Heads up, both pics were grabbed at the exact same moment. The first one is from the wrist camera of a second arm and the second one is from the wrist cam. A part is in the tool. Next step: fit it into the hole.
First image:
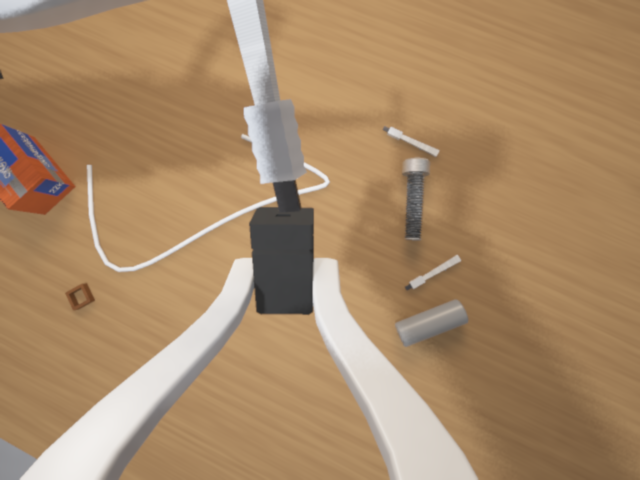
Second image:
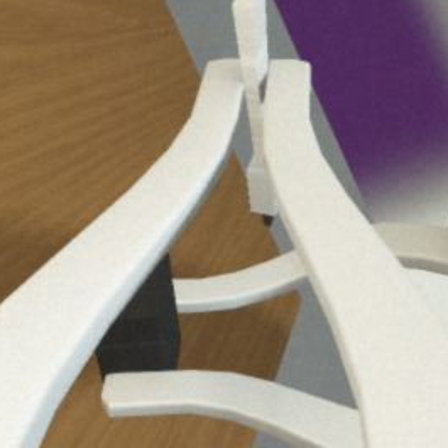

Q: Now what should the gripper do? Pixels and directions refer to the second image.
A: Tilt the part's back end 4° right and 10° farther from the camera, pivoting on its leading end. Roll it 20° counterclockwise, as seen from its back end. Move the part 30.4 mm left. Then push it straight in.
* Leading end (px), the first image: [291, 210]
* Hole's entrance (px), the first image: [283, 215]
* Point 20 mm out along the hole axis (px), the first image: [280, 141]
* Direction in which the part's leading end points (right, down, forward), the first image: [0.18, 0.92, 0.36]
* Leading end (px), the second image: [269, 218]
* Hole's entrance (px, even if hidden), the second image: [130, 285]
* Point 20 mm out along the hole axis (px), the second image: [117, 213]
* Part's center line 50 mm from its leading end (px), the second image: [252, 32]
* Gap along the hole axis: 11.6 mm
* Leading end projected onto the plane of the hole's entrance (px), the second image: [271, 257]
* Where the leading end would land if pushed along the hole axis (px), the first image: [292, 266]

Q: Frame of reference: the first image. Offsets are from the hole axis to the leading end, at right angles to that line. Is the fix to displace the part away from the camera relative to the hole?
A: Yes

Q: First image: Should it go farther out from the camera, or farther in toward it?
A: Farther out from the camera, 30.3 mm.

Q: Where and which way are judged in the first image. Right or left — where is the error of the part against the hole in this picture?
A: Right
